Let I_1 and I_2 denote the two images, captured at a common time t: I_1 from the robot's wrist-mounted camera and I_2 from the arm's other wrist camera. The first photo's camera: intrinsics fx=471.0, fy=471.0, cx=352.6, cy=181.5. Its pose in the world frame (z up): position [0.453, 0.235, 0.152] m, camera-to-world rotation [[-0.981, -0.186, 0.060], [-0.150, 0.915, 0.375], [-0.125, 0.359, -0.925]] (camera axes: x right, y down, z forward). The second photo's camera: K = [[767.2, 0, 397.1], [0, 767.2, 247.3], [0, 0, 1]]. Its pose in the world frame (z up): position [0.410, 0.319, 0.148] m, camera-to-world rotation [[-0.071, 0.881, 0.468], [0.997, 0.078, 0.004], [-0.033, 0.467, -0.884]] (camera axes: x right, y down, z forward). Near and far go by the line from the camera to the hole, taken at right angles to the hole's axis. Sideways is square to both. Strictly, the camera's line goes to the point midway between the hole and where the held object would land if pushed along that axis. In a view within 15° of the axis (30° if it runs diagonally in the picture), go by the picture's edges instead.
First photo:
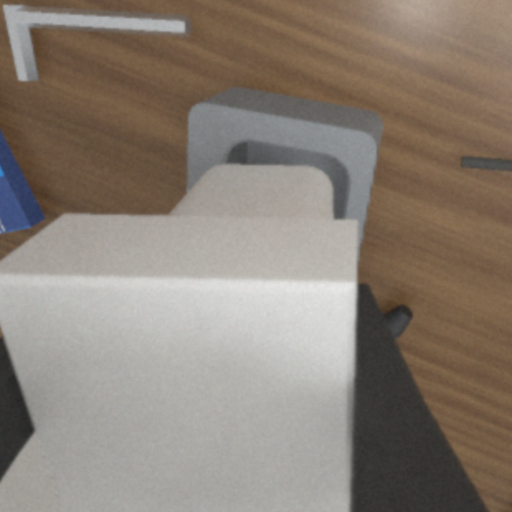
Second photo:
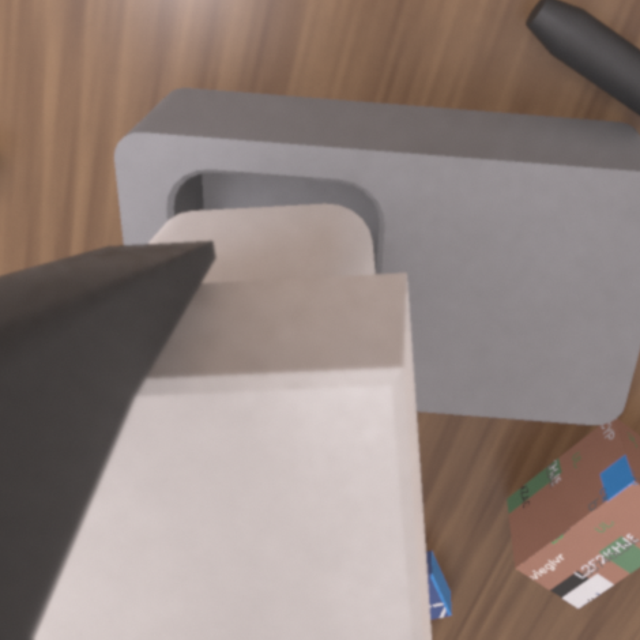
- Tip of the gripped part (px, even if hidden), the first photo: (269, 223)
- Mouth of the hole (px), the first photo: (282, 207)
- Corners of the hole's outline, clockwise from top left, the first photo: (226, 138), (350, 161), (333, 270), (220, 247)
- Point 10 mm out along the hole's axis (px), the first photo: (272, 221)
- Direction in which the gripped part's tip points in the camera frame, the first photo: [0.03, -0.38, 0.93]
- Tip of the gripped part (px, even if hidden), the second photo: (273, 303)
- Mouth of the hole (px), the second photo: (275, 272)
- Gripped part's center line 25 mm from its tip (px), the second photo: (243, 381)
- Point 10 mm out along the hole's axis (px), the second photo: (265, 300)
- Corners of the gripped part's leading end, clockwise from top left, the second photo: (160, 217), (362, 206), (378, 383), (193, 391)
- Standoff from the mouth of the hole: 9.3 mm
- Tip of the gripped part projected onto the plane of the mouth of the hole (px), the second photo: (282, 277)
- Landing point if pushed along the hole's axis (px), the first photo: (278, 210)
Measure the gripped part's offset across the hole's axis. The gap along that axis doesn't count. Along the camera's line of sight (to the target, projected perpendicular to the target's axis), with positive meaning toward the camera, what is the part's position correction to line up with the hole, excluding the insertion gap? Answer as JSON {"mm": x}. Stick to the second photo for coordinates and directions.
{"mm": 0.6}
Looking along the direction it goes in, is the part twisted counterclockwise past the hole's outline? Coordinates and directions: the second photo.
Yes.
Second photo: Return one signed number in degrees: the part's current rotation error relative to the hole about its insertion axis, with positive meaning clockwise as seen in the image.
-8
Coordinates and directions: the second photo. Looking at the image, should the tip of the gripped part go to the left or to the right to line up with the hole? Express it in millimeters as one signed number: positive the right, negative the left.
-1.5
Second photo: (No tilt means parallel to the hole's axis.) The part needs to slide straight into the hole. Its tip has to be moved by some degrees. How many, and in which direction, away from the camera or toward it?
6 degrees, toward the camera.
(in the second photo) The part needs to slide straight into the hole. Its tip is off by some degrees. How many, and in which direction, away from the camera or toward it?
6 degrees, away from the camera.
